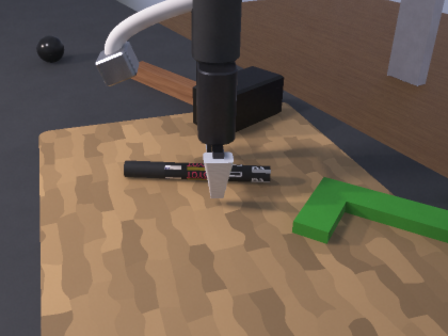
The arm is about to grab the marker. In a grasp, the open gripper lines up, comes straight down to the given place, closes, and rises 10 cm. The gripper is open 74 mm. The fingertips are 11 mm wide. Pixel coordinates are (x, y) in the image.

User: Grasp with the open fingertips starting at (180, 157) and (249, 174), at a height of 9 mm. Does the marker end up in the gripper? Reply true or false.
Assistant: false
